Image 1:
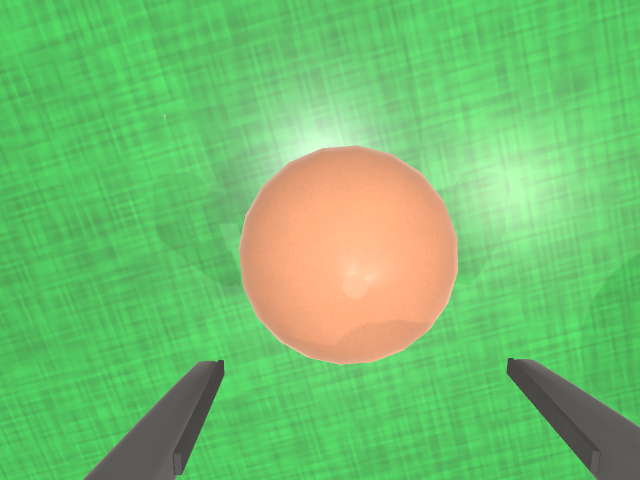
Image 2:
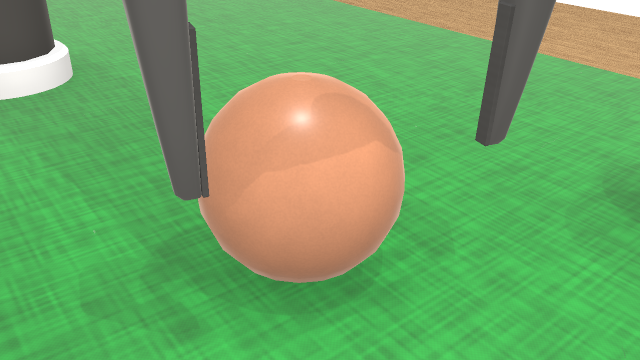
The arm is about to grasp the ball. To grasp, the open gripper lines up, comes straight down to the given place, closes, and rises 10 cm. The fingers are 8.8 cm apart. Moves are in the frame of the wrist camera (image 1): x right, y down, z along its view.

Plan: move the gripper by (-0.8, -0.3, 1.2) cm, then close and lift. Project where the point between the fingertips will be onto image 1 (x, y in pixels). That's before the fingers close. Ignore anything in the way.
(338, 346)

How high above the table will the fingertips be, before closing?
4.2 cm

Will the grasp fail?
Yes.
